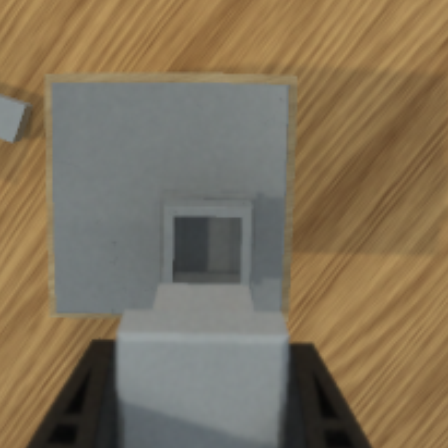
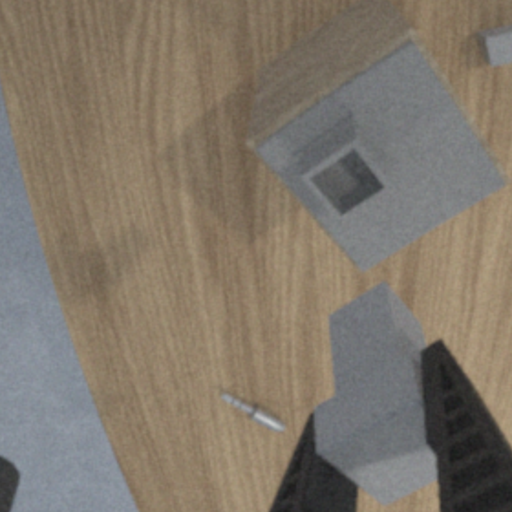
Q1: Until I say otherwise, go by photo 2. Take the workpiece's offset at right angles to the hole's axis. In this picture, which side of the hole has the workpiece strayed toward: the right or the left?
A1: It has strayed toward the right.
